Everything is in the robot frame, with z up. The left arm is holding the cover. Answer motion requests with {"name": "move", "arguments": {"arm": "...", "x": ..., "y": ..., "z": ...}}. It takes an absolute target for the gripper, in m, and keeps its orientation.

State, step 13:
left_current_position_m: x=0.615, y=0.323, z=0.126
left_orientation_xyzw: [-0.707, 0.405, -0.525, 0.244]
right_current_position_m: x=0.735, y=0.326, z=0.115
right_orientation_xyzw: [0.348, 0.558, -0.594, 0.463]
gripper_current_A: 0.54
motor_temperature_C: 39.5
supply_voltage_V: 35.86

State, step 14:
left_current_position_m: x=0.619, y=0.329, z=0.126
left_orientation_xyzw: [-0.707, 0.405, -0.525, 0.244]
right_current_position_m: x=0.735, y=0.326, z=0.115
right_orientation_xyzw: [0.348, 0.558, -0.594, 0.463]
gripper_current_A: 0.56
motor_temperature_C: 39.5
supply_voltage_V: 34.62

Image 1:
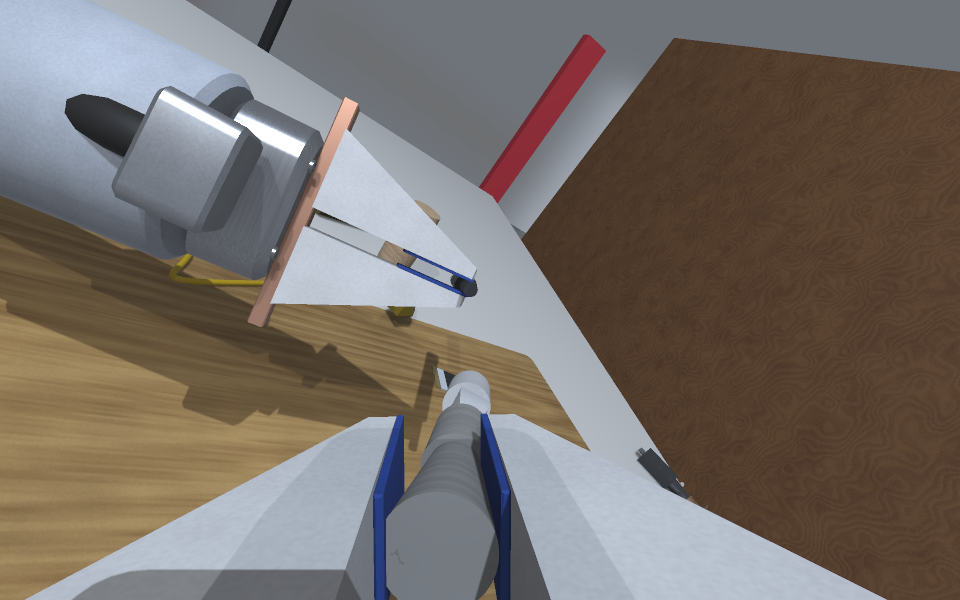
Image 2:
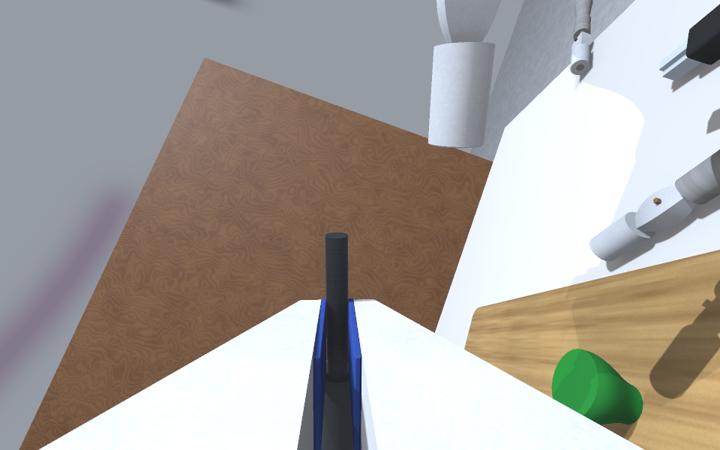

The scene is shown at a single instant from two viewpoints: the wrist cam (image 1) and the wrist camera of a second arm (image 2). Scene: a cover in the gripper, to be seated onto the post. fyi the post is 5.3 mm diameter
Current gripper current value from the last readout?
0.56 A
